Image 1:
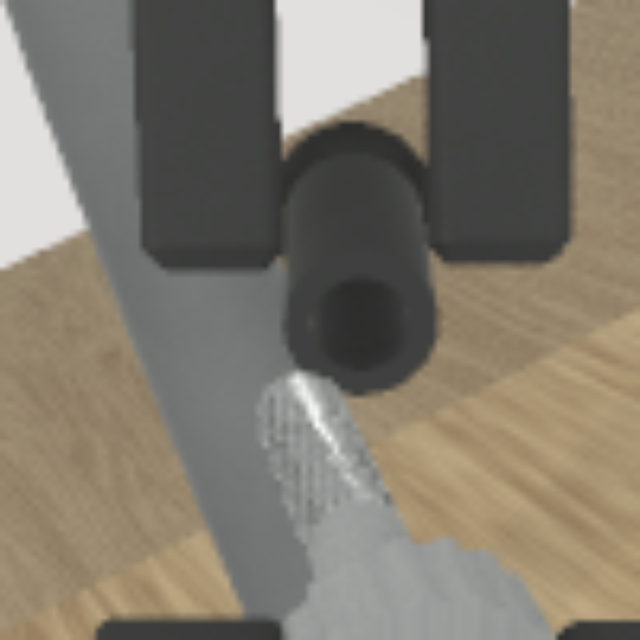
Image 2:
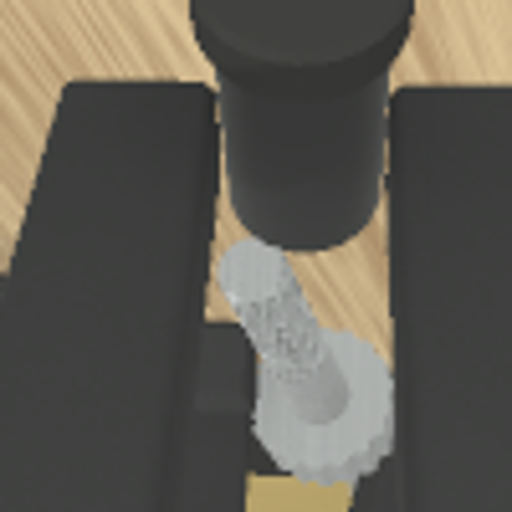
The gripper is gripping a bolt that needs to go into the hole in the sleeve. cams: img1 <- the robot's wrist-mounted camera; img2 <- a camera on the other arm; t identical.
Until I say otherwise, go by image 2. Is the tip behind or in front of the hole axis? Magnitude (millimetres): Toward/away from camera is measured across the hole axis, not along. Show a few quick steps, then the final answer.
Image 2: tip at [251, 268], hole at [304, 183]
Image 1: tip at [299, 412], hole at [361, 324]
Let g be the gap along the axis, d the offset away from image 2's camera, and s the offset to the right in image 2
s ≈ -5.9 mm
In image 2 it looks 9.0 mm out along the axis: 0.49 g - 0.87 d - 0.04 s = 9.0
In image 1 it looks 7.1 mm out along the axis: 0.4 g + 0.91 d + 0.12 s = 7.1
Solving: g = 18.6 mm, d = 0.4 mm
Answer: behind, 0.4 mm
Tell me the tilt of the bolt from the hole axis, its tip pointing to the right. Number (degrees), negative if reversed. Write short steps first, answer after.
Tip at [251, 268]
30 mm back along its center line: [307, 371]
If it were straight, that would be at [260, 374]
The difference has a component of 46.6 px to the right
At about 8.04 px/mm, that's 46.6 / 8.04 = 5.8 mm
Its rear end leans asin(5.8 / 30) = 11° that way, so its tip points to the left
Answer: -11
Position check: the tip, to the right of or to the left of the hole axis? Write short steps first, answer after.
Tip at [251, 268], hole at [304, 183]
Gap along the axis ≈ 18.5 mm
Pushed straight in, it lands at [243, 183]
Its miss has a component of 61.3 px to the left
Scale that way ≈ 10.36 px/mm
Offset = 61.3 / 10.36 = 5.9 mm
Answer: left
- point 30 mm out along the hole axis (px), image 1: [372, 473]
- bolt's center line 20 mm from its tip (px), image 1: [349, 525]
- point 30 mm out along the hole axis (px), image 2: [307, 312]
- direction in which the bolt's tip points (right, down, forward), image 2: [-0.20, -0.53, -0.83]
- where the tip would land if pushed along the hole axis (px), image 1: [298, 325]
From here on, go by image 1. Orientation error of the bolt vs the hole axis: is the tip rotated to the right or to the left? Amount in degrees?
left, 11°
